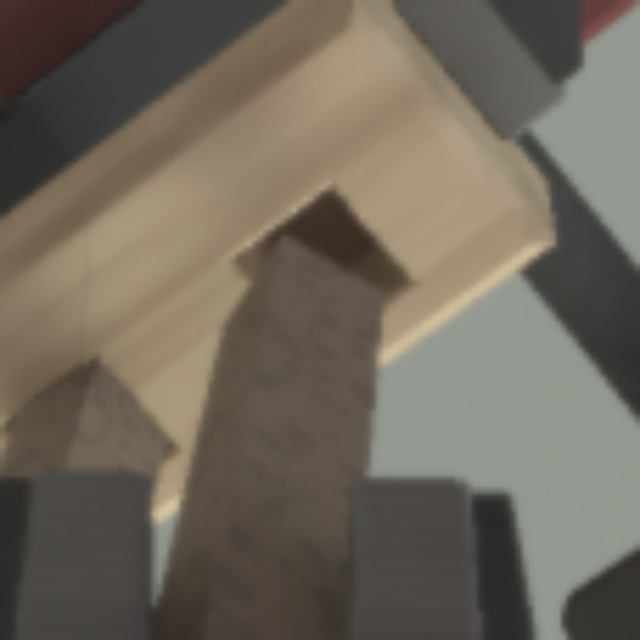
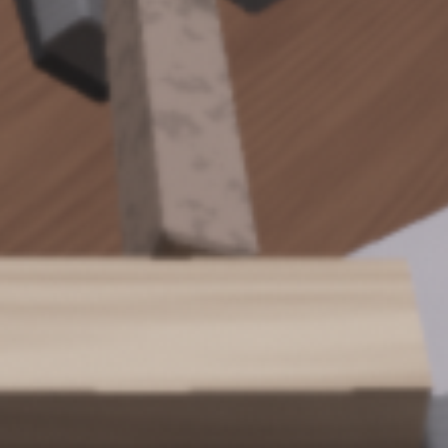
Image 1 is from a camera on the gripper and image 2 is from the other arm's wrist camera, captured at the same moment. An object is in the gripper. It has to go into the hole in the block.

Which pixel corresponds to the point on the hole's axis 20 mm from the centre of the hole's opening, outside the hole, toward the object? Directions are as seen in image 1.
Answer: (311, 375)

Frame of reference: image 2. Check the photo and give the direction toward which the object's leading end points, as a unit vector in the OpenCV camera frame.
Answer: [0.03, 0.52, -0.86]

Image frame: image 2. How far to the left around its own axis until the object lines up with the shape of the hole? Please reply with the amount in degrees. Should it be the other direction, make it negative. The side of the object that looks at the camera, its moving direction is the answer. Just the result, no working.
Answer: 20

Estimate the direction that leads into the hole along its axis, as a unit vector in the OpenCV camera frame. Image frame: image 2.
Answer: [0.00, 0.52, -0.86]

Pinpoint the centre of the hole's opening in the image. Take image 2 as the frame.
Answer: (205, 333)

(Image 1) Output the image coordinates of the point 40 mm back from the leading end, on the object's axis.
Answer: (260, 567)

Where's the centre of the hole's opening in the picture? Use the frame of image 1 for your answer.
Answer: (320, 271)

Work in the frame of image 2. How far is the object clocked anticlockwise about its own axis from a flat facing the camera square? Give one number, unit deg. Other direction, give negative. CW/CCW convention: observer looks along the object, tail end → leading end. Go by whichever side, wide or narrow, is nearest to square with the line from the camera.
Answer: 28

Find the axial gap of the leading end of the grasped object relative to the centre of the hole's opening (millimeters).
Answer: 7.3 mm

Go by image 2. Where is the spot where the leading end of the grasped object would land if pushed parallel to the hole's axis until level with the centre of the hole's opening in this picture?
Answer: (196, 339)

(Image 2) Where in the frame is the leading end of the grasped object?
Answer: (192, 280)

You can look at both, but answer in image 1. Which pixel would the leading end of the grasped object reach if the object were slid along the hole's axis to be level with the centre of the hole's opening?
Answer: (307, 270)

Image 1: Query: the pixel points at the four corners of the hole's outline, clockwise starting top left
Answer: (229, 261), (331, 186), (411, 282), (310, 354)

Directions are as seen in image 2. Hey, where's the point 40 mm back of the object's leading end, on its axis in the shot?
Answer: (160, 21)

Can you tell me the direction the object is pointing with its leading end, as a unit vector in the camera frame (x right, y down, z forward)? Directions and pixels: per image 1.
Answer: [0.06, -0.22, 0.97]

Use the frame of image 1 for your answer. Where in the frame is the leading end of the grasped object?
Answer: (304, 306)

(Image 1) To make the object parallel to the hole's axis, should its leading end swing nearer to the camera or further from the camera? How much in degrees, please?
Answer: further, 1°

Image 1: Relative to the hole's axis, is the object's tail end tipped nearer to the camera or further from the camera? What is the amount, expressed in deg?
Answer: further, 1°
